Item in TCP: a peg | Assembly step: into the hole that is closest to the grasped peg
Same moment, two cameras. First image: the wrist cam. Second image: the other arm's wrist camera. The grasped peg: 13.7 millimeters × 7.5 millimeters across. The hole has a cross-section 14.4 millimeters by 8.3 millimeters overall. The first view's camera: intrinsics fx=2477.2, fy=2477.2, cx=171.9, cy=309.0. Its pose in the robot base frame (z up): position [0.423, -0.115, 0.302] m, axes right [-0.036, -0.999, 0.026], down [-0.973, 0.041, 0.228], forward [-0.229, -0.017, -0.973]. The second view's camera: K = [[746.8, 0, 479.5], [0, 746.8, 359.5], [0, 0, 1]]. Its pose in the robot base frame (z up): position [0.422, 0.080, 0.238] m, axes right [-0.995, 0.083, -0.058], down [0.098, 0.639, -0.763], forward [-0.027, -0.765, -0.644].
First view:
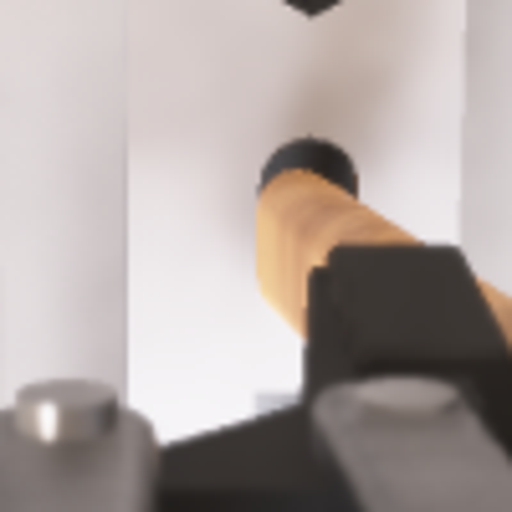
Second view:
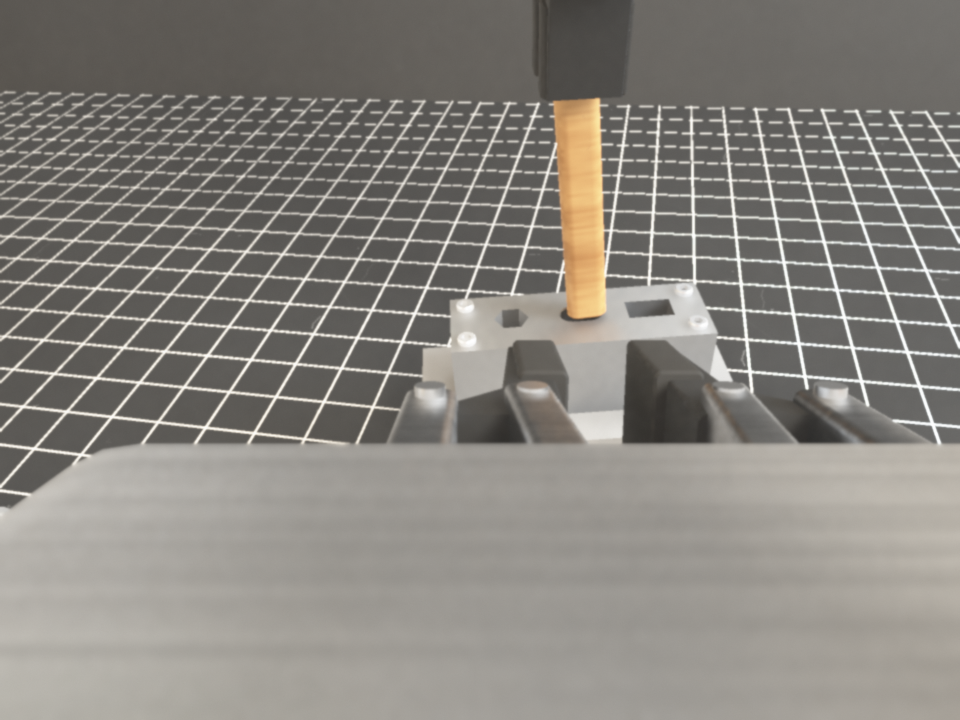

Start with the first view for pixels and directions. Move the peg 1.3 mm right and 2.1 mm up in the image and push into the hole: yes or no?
No. Swing the peg's tail end 5° left and 3° down in the image, pivoting on its tip. Then make that move, and slide it straight in.
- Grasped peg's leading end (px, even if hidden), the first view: (295, 241)
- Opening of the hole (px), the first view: (308, 218)
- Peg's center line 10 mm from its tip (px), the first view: (314, 257)
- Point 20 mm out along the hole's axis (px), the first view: (327, 263)
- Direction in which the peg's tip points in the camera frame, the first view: [-0.12, -0.17, 0.98]
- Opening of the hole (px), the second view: (580, 313)
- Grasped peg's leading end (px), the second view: (586, 313)
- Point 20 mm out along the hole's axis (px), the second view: (582, 266)
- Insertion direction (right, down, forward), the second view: [0.06, 0.76, 0.64]
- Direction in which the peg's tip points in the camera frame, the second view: [0.12, 0.81, 0.57]
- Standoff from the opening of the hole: 0.7 mm
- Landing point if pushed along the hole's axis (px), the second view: (586, 315)
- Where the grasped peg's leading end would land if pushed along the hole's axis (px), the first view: (294, 240)
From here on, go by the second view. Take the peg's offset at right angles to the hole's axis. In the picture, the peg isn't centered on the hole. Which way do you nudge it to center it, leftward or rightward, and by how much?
Leftward, 2.3 mm
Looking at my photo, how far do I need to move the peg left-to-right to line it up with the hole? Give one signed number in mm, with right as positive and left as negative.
-2.3 mm
